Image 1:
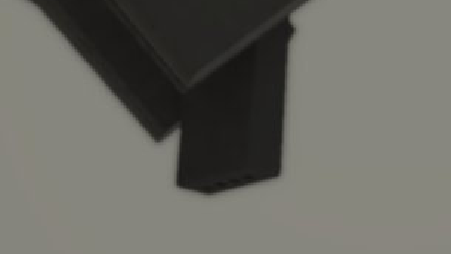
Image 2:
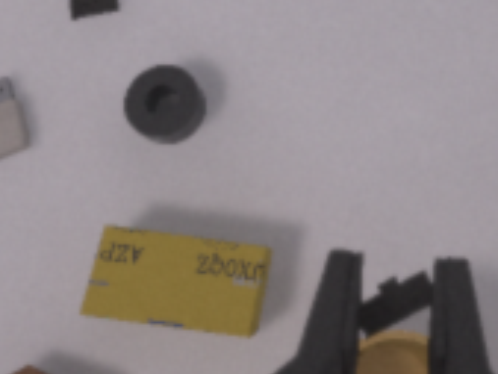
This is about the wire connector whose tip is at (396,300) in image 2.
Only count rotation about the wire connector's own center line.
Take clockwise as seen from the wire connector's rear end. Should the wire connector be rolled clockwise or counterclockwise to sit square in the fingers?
clockwise

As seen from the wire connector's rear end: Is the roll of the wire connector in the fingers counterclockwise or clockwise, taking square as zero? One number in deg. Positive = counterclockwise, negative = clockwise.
29.0
